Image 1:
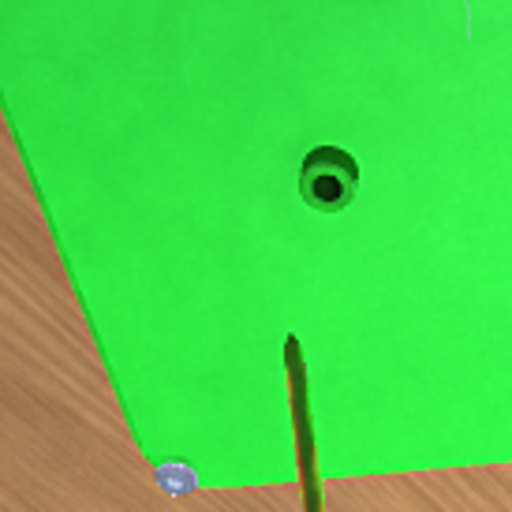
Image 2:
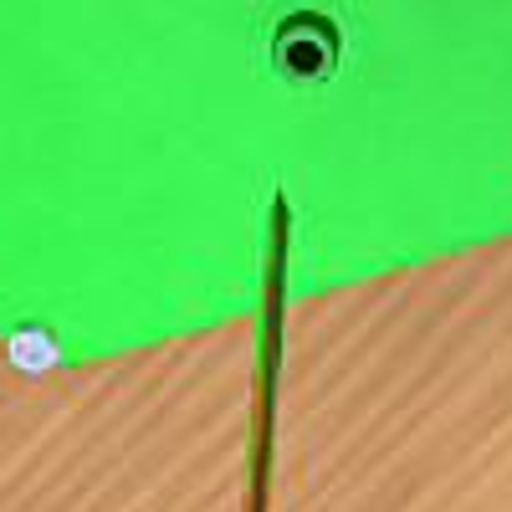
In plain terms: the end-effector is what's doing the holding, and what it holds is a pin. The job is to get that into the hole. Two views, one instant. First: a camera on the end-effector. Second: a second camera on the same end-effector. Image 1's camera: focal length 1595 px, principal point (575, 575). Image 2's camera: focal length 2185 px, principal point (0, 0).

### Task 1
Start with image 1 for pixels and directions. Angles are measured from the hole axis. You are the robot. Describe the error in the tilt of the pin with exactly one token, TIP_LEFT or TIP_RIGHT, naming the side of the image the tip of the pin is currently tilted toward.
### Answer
TIP_LEFT
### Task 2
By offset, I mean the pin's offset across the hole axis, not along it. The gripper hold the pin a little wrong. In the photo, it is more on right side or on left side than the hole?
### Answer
Left side
